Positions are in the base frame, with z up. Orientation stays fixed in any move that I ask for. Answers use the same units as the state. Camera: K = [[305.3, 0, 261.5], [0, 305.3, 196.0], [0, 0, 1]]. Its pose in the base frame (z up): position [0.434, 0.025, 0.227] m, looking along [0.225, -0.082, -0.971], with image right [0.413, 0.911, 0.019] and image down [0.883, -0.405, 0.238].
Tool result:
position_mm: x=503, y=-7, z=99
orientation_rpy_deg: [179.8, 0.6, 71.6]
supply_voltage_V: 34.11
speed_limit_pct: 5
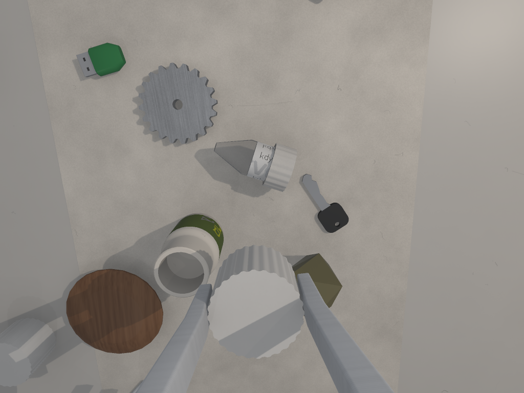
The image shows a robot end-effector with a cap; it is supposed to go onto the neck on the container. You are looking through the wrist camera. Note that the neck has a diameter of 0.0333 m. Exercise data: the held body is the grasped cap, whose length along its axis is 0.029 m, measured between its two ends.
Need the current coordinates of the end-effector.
x=503, y=-7, z=99
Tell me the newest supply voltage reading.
34.11 V
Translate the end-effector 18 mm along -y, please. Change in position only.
x=0, y=-18, z=0
